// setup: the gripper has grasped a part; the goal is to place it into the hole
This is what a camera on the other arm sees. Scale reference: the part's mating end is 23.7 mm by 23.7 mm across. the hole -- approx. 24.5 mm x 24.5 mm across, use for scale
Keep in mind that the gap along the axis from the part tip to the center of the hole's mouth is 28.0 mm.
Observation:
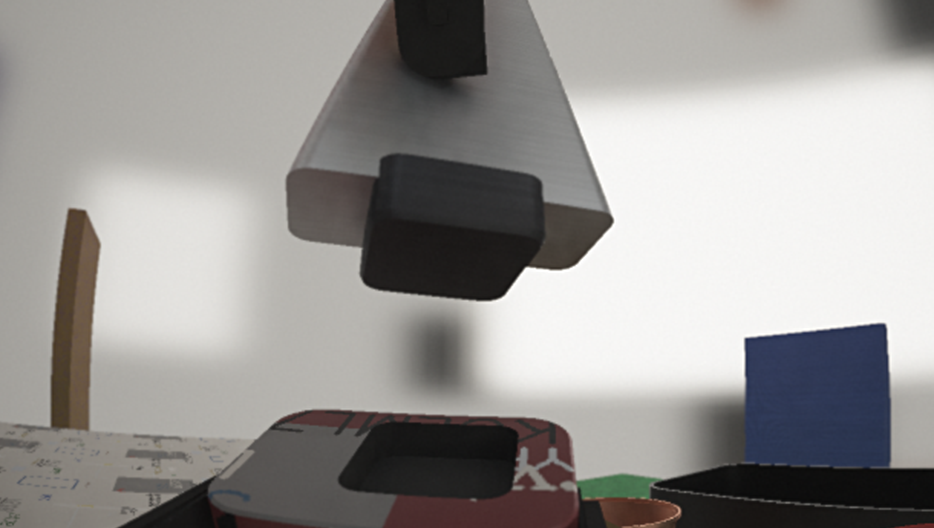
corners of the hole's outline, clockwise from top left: (377, 420), (519, 425), (512, 500), (329, 489)
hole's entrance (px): (434, 455)
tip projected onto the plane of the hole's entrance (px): (451, 447)
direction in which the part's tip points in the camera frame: [0.04, 0.90, -0.44]
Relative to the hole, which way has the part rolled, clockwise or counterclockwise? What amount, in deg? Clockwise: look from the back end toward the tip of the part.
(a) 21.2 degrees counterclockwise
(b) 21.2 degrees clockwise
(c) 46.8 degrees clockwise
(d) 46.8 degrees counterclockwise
a
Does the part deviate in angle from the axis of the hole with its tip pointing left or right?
left
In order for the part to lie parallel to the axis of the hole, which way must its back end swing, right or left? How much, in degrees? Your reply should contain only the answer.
3.0 degrees left
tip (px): (445, 265)
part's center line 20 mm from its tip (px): (450, 152)
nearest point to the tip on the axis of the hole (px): (426, 268)
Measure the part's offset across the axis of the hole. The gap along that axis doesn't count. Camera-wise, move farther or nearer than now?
Nearer
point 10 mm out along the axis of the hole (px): (430, 393)
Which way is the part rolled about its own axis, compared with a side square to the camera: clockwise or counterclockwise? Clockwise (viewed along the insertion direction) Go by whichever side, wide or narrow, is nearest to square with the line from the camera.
counterclockwise
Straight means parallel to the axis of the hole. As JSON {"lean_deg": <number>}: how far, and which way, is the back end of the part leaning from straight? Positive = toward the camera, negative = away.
{"lean_deg": -34.1}
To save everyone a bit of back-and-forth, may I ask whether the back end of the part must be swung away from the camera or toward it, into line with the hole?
Toward
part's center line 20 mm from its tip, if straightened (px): (445, 123)
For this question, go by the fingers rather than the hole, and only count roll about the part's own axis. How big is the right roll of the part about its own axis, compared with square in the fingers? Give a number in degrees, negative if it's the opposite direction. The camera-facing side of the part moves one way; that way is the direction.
+22.4
